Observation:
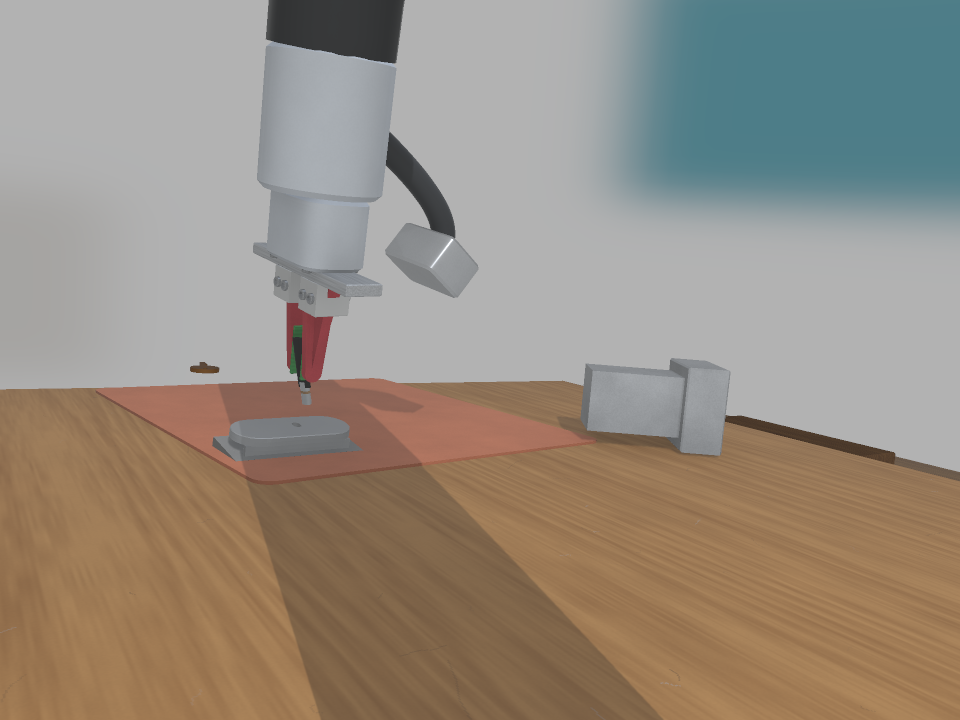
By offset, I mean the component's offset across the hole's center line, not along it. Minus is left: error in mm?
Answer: 4.1 mm
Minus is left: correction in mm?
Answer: -4.1 mm
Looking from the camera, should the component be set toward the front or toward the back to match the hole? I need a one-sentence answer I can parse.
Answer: It should be set toward the front.
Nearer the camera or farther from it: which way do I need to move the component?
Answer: Nearer the camera.
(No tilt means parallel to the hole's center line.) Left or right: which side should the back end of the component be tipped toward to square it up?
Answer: Right
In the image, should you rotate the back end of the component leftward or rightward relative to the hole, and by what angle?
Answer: Rightward, 14°
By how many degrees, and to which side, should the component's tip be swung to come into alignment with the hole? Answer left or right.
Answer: 14 degrees, left
